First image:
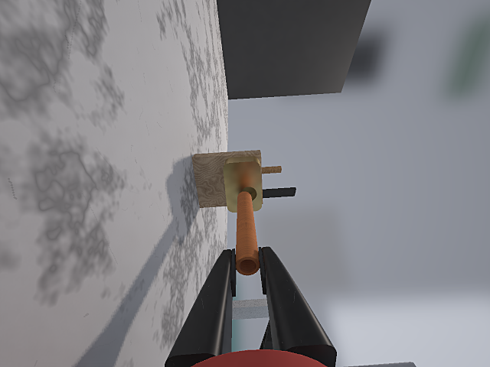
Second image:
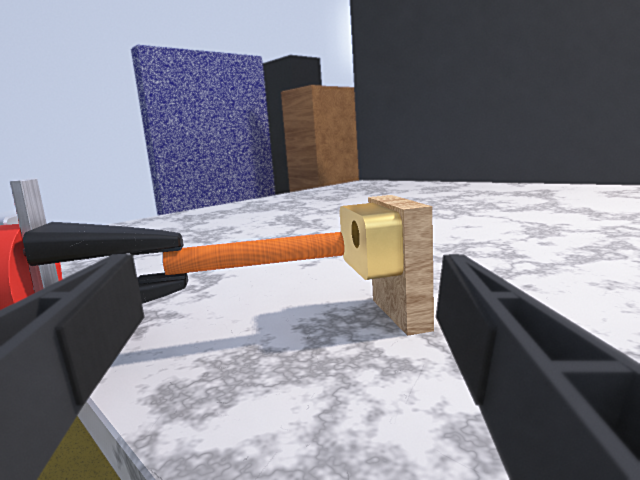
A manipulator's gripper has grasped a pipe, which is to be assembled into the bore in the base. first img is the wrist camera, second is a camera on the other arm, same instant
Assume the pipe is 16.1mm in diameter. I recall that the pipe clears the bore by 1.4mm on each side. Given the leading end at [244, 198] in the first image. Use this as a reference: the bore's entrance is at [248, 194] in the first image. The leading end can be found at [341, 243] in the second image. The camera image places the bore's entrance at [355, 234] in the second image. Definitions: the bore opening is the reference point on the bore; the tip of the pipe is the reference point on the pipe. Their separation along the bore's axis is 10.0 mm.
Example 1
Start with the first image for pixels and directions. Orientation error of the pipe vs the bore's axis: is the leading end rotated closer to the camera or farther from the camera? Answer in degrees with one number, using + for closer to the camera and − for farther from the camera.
-2
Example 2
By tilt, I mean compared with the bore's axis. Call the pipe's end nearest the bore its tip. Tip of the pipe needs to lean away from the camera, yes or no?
No
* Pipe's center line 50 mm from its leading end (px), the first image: [245, 219]
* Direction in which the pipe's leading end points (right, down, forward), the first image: [-0.03, -0.36, 0.93]
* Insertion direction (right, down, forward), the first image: [-0.03, -0.38, 0.92]
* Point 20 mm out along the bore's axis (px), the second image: [326, 237]
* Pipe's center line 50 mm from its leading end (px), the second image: [266, 251]
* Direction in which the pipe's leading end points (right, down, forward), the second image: [0.98, -0.10, 0.16]
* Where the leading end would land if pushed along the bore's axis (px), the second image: [355, 241]
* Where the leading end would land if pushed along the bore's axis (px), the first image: [244, 194]
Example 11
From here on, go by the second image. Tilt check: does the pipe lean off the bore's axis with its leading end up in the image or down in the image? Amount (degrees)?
Down, 1 deg
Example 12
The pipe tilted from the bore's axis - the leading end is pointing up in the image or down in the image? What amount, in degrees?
Down, 1 deg
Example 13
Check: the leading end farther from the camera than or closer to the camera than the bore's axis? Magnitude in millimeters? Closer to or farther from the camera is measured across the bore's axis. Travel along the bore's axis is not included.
Farther, 1.3 mm
